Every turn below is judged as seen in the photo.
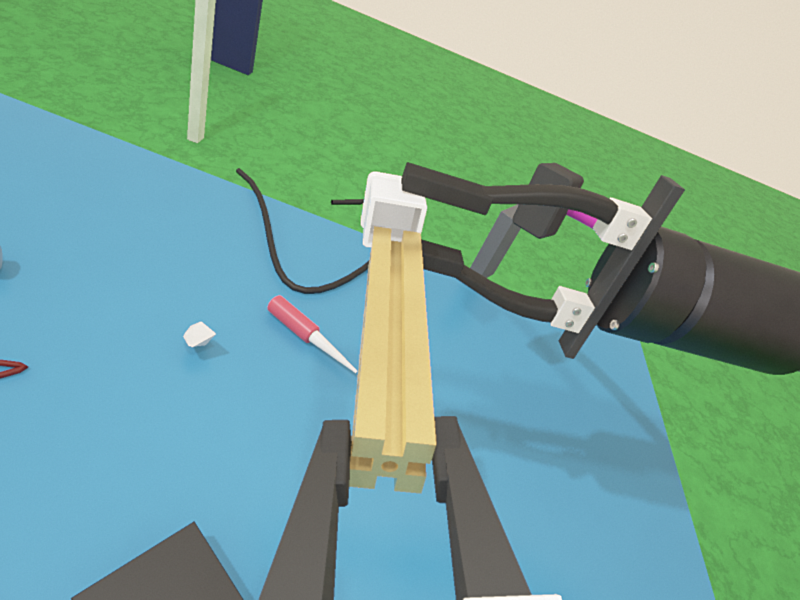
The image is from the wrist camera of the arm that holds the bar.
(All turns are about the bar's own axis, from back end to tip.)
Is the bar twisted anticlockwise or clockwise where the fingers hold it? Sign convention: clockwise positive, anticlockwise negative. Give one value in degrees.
9
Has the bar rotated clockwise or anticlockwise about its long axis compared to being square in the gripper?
clockwise
